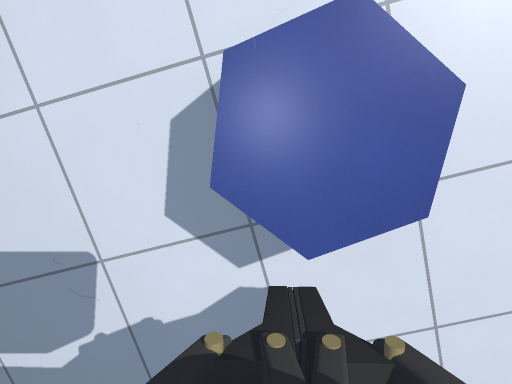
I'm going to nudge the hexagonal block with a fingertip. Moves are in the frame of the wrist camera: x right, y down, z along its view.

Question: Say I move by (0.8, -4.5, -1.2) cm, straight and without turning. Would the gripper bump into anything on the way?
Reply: Yes.
